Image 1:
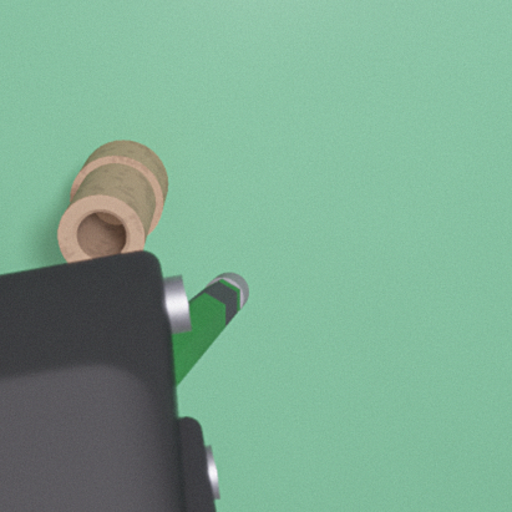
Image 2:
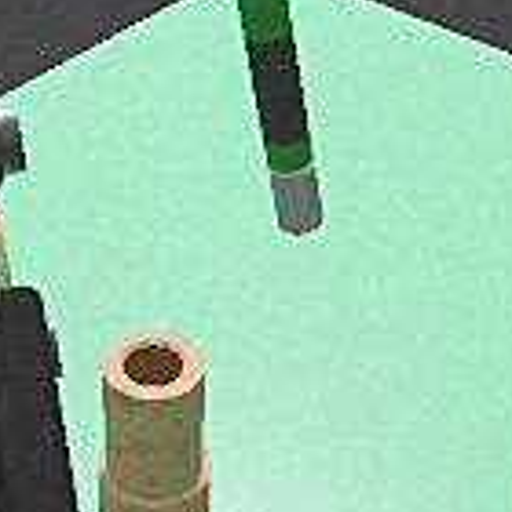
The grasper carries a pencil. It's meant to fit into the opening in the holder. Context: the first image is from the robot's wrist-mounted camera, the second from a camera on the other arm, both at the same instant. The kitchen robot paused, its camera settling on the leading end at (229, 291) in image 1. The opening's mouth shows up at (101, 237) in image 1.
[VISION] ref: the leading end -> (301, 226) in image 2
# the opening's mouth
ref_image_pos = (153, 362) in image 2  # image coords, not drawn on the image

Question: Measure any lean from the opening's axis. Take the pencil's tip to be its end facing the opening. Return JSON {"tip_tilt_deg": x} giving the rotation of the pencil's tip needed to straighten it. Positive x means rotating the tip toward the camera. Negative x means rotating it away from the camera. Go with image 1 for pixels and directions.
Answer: {"tip_tilt_deg": 12.1}
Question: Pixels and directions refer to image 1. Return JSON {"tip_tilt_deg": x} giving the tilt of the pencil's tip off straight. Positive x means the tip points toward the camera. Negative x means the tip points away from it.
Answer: {"tip_tilt_deg": -12.1}
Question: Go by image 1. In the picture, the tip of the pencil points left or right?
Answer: right
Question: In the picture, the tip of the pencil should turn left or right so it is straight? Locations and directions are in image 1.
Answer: left
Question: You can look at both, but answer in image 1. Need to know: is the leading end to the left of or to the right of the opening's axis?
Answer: right
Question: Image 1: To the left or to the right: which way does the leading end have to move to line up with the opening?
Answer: left
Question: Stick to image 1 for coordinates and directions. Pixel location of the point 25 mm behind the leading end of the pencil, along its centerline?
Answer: (216, 305)
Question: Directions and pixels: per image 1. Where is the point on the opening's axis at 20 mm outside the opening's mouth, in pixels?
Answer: (89, 263)
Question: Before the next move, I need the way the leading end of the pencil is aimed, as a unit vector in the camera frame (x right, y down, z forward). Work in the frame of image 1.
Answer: [0.21, -0.11, 0.97]
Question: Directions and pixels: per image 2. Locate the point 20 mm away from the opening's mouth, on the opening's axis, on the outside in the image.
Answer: (152, 291)
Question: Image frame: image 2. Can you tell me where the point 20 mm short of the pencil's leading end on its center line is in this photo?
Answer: (286, 138)
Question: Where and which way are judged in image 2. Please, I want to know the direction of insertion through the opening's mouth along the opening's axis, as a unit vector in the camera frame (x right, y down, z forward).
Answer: [0.10, 0.73, 0.68]
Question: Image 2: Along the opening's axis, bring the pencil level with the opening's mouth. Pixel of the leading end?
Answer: (293, 317)
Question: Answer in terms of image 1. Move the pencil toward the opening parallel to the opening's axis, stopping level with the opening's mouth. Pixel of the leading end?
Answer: (232, 256)
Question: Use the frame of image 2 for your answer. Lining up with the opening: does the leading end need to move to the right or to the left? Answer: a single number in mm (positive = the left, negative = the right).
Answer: 29
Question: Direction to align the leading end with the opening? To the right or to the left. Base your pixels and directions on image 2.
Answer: left
